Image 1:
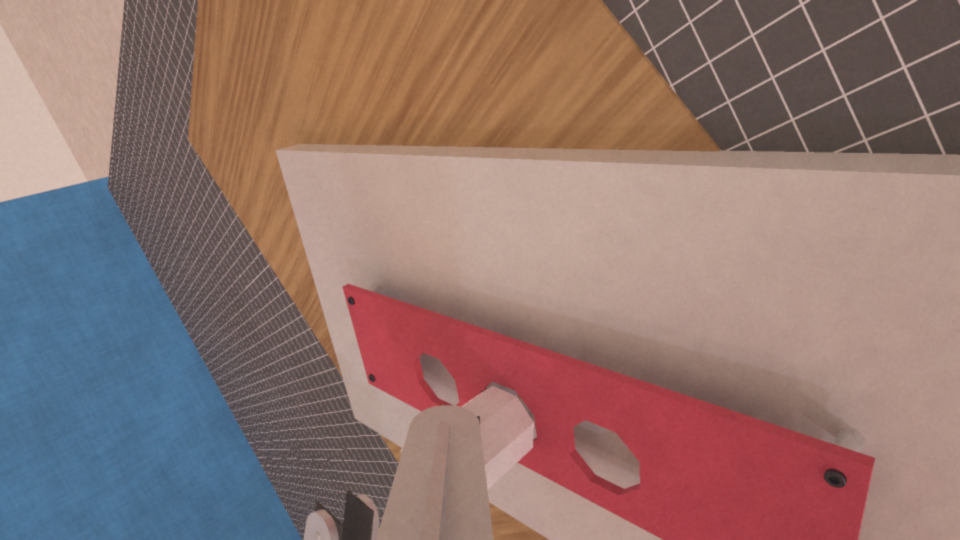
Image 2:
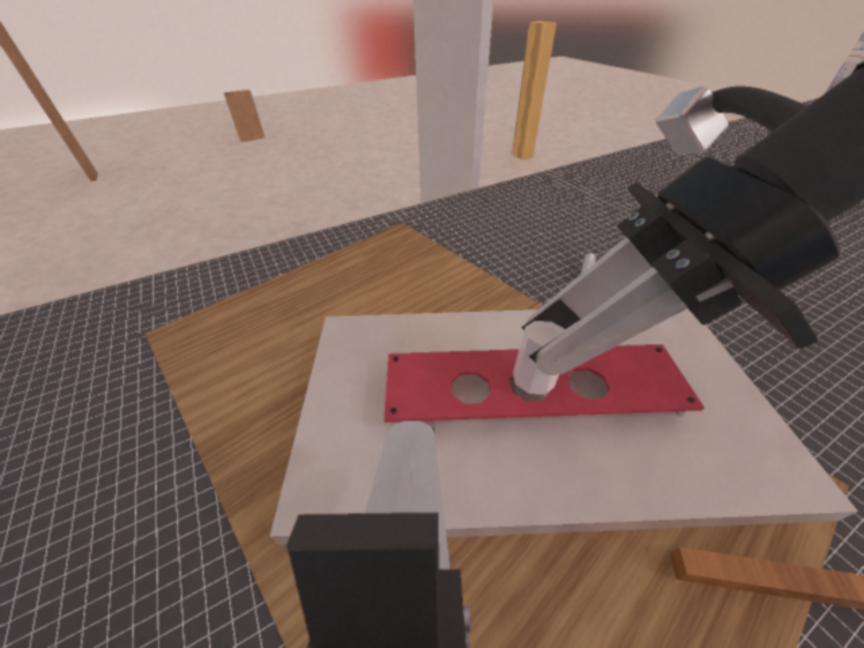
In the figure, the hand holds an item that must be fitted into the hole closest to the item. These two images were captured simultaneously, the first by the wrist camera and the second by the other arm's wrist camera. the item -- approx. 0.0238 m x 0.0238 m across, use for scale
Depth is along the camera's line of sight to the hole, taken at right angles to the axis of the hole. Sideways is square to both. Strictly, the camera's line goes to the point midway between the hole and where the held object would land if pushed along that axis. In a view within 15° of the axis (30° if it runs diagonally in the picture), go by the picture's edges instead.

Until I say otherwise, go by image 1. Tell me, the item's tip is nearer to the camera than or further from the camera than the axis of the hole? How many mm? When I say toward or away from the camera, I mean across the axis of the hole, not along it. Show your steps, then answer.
Image 1: leading end at (503, 421), hole at (507, 414)
Image 2: leading end at (533, 379), hole at (529, 384)
Let g be the gap along the axis, d the offset away from image 1's camera, and s the offset downward in image 1
s ≈ 0.8 mm
In image 1 it looks 2.5 mm out along the axis: 0.83 g + 0.55 d = 2.5
In image 2 it looks 3.7 mm out along the axis: 0.63 g - 0.75 d - 0.23 s = 3.7
Solving: g = 4.1 mm, d = -1.7 mm
So: 1.7 mm nearer

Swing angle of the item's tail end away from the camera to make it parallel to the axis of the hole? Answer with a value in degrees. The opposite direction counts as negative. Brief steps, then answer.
If it were straight, the item would be seen about 57° from end-on
It's seen about 49° from end-on
Its tail end leans 57 - 49 = 8° nearer to the camera, so its leading end points further from the camera
So: 8

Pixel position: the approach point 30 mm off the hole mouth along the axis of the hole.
(445, 467)

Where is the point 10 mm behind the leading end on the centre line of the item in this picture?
(485, 435)

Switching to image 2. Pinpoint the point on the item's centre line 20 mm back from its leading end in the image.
(541, 355)

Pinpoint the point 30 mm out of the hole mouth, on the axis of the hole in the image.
(538, 352)

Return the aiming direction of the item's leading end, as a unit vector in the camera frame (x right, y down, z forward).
[-0.06, 0.80, 0.59]

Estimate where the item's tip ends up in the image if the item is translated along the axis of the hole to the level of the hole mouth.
(532, 383)

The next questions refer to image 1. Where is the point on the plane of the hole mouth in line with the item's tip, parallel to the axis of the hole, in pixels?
(511, 414)
